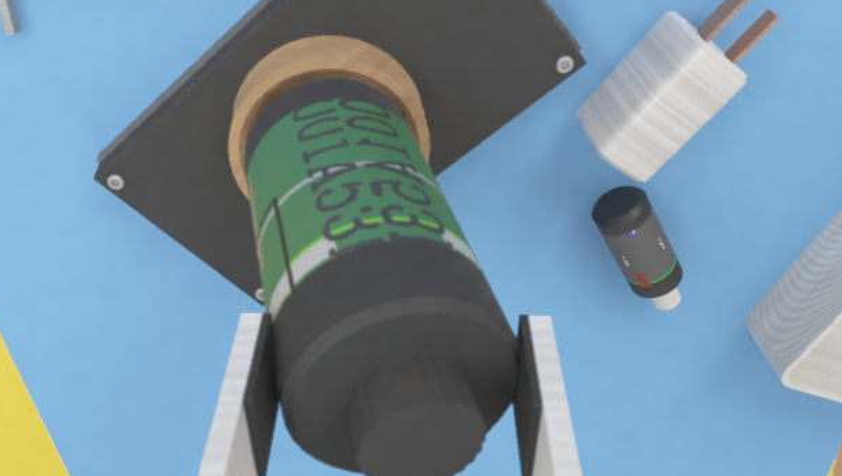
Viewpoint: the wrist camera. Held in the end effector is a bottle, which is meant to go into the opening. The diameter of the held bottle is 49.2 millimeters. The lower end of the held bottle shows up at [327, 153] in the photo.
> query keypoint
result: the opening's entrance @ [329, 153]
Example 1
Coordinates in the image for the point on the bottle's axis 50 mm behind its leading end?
[360, 254]
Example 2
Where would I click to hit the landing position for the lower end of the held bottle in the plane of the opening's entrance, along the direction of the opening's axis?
[327, 136]
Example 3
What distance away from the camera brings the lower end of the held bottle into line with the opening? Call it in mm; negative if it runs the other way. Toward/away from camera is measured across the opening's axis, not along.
6
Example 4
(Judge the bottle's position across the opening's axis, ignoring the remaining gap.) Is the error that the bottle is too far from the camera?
No
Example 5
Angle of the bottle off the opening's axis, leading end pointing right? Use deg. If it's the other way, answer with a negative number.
-8
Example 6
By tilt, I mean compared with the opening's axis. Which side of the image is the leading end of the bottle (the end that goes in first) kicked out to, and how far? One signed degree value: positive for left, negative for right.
8°
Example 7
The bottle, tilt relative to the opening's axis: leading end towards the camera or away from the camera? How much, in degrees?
0°
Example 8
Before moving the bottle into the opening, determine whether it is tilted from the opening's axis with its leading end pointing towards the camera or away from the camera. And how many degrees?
0°
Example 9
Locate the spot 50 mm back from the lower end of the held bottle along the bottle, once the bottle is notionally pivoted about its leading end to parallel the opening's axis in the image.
[331, 257]
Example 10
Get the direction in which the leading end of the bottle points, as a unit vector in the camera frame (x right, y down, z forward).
[-0.20, -0.59, 0.78]
